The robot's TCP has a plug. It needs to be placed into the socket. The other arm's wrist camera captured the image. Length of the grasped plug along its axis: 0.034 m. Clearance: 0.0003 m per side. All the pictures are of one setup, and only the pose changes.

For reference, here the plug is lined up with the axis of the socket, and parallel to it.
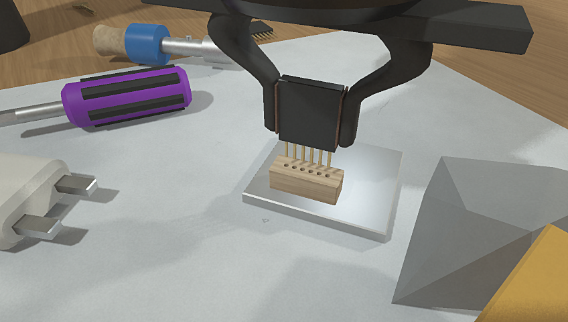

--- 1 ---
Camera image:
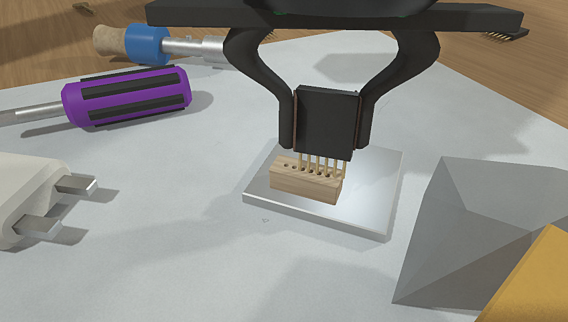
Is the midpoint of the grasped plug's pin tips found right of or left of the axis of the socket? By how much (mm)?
Right, 5.8 mm
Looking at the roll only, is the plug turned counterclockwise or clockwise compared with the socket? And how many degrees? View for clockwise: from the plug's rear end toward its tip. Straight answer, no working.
Counterclockwise, 2.2°
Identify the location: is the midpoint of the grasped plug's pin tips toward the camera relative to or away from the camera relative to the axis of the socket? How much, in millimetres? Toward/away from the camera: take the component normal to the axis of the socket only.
Toward, 2.6 mm
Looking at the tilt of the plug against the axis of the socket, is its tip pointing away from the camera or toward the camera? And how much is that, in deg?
Toward, 9.1°
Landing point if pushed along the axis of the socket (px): (320, 175)
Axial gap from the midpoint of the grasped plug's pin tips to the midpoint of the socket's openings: 0.9 mm

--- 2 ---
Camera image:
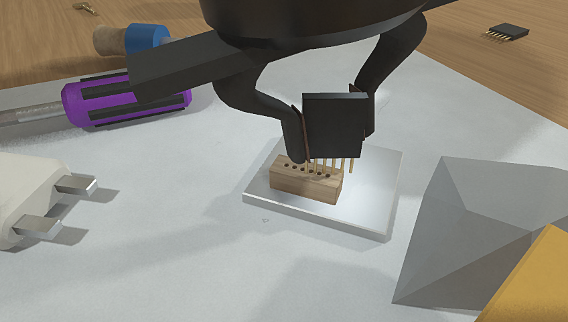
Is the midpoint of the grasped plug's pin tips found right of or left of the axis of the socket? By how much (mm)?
Right, 8.6 mm
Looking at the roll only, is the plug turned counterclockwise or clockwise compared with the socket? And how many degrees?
Counterclockwise, 22.3°
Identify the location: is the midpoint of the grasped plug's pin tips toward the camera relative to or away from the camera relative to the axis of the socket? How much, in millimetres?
Toward, 2.1 mm
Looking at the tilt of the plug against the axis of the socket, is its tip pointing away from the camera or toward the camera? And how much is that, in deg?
Away, 0.5°
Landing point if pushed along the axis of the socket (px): (328, 175)
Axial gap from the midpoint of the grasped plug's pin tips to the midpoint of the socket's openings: 1.5 mm

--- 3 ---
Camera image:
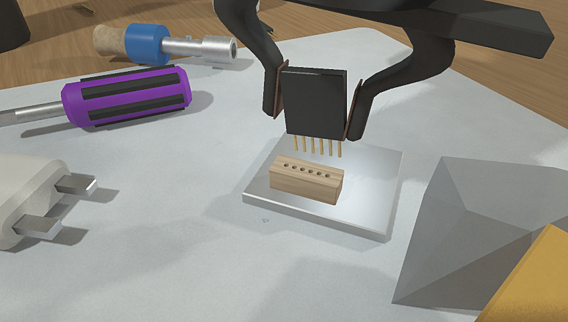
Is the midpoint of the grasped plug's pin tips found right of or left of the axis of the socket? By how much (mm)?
Right, 3.9 mm
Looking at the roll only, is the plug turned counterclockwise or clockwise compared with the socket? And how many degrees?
Clockwise, 0.2°
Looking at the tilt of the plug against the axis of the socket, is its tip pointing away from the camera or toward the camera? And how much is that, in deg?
Toward, 0.5°
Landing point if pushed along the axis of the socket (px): (316, 170)
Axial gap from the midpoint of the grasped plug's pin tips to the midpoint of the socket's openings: 8.7 mm

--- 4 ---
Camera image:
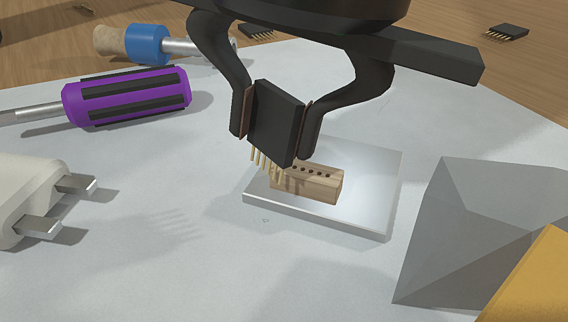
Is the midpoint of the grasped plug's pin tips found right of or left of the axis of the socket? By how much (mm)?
Left, 16.4 mm
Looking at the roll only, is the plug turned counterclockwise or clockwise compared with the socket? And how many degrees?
Clockwise, 27.8°
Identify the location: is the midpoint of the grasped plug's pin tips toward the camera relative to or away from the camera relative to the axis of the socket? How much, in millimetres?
Toward, 2.8 mm
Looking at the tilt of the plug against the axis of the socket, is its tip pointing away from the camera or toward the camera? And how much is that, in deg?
Toward, 5.5°
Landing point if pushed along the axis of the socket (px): (265, 174)
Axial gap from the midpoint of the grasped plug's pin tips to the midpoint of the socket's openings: 1.6 mm
